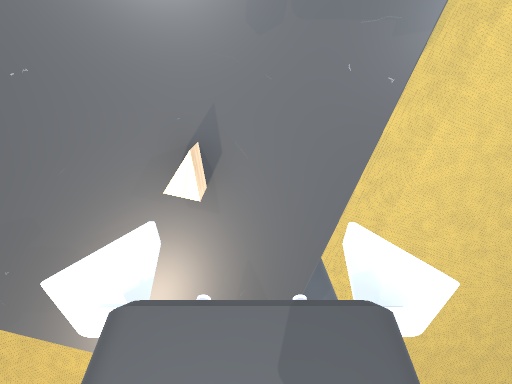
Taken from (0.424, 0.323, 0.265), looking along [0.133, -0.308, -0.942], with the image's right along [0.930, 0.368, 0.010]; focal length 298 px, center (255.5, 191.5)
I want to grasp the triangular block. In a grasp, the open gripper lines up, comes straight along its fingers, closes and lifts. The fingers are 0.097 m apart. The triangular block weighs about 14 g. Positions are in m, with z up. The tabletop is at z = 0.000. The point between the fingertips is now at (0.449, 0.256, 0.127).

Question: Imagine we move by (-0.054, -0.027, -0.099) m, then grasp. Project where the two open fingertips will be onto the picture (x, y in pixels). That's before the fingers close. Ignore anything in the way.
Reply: (122, 183) and (238, 184)

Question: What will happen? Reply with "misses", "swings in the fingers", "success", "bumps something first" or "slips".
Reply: success

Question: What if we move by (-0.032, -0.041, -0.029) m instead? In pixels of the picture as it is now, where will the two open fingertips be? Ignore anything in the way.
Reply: (106, 248) and (258, 248)

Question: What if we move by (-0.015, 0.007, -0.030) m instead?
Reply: (151, 191) and (313, 191)

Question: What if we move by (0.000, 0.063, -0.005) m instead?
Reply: (197, 115) and (403, 116)

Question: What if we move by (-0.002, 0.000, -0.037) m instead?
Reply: (173, 204) and (326, 204)
